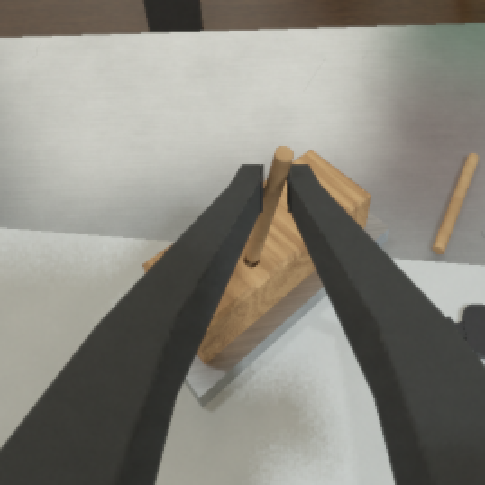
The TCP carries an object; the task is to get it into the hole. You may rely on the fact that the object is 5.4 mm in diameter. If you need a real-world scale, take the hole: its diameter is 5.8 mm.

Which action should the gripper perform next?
Tilt the object's rear end 9° to the left and 9° further from the camera, pivoting on its leading end. Move the object 1 mm to the left and 1 mm nearer to the camera. Then slide it straight in.

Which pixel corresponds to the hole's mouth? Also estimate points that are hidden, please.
[251, 260]

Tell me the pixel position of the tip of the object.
[252, 255]

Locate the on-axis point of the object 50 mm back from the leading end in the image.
[275, 182]

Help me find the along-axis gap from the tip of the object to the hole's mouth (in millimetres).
2 mm

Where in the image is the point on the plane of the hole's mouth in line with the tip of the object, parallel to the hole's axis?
[252, 258]
